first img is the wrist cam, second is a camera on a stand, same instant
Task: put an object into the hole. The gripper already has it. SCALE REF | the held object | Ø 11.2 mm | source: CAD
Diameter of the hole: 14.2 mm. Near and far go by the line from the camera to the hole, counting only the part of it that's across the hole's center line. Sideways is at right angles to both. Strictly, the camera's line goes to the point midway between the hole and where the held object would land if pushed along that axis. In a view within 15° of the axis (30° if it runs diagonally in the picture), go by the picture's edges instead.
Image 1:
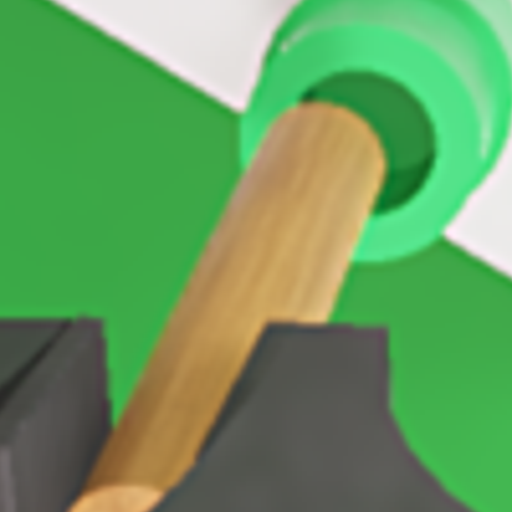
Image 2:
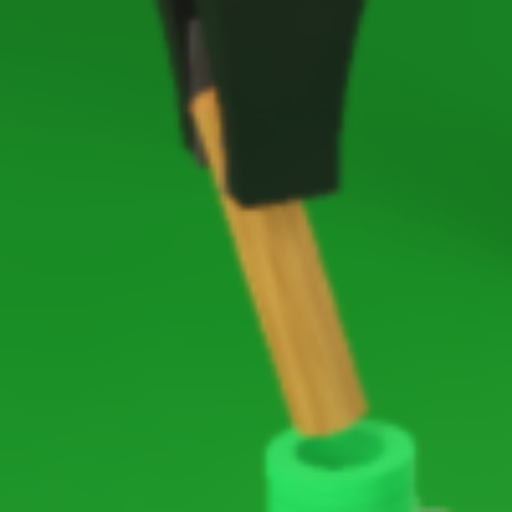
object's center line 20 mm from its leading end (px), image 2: (293, 299)
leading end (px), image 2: (330, 417)
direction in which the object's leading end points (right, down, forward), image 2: [0.28, 0.94, 0.18]
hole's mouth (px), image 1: (360, 144)
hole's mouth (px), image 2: (340, 449)

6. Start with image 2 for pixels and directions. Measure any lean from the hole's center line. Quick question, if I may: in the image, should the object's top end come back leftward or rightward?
It should come back 14° rightward.

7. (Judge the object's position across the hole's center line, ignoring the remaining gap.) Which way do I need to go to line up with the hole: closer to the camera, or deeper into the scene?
Closer to the camera.
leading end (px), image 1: (322, 159)
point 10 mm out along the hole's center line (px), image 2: (337, 388)
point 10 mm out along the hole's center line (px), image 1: (344, 173)
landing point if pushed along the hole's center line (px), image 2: (332, 442)
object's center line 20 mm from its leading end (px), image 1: (267, 277)
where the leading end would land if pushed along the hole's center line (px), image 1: (329, 147)

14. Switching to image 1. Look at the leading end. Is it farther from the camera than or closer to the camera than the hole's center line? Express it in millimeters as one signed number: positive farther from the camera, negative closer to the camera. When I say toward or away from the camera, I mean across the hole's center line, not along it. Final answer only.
+1.7

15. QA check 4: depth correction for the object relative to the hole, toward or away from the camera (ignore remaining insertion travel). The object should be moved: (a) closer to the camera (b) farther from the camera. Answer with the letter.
a
